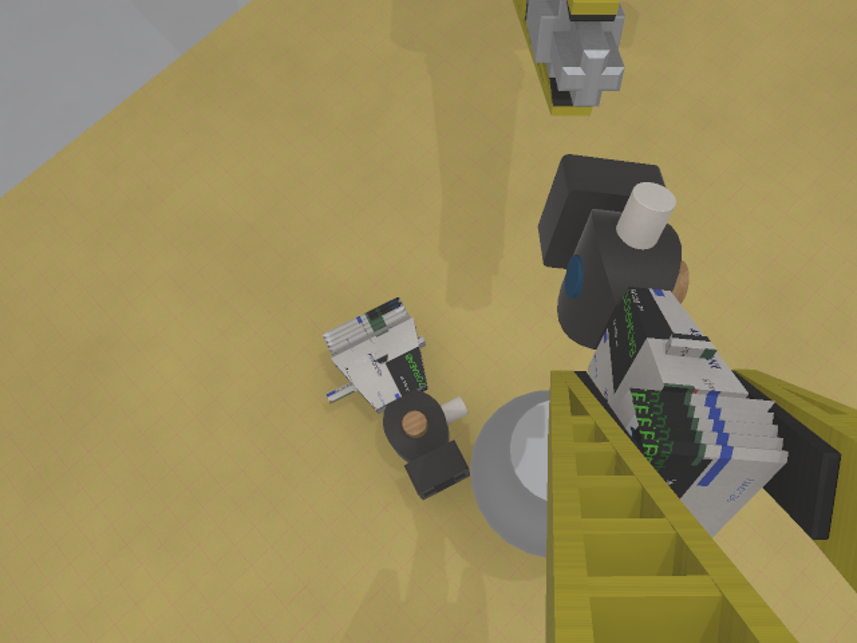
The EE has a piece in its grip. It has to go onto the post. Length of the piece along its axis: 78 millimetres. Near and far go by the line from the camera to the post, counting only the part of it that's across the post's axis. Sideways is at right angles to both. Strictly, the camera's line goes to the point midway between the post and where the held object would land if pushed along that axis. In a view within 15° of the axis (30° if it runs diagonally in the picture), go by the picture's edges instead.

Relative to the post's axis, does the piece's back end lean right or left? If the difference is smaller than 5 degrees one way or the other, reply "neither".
neither
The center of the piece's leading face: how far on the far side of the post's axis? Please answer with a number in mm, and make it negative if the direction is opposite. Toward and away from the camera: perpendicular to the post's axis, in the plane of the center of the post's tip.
-4.7
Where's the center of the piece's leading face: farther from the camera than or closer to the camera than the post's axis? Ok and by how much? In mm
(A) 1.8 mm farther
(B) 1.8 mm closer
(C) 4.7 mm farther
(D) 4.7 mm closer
D
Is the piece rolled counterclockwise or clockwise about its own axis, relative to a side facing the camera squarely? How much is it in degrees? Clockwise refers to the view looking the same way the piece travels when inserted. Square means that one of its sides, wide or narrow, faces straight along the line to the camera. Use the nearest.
clockwise, 28 degrees
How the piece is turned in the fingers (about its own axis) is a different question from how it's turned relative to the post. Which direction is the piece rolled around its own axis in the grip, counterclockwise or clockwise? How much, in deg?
clockwise, 8 degrees
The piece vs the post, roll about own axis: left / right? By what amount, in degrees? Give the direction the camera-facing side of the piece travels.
right, 8 degrees
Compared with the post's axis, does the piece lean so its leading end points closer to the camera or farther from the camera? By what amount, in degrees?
closer, 1 degree
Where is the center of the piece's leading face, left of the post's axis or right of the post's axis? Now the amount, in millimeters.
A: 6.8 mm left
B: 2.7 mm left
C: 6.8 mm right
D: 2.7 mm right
A
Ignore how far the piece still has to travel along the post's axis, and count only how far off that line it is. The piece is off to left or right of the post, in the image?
Left
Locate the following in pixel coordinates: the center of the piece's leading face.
(596, 198)
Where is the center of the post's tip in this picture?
(592, 82)
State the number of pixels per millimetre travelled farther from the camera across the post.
3.1
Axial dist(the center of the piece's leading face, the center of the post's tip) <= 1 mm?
no
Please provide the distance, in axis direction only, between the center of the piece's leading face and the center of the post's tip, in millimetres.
54.1 mm
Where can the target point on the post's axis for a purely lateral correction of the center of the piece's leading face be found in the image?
(629, 204)
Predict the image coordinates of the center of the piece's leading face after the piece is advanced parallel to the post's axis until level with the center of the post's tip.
(564, 76)
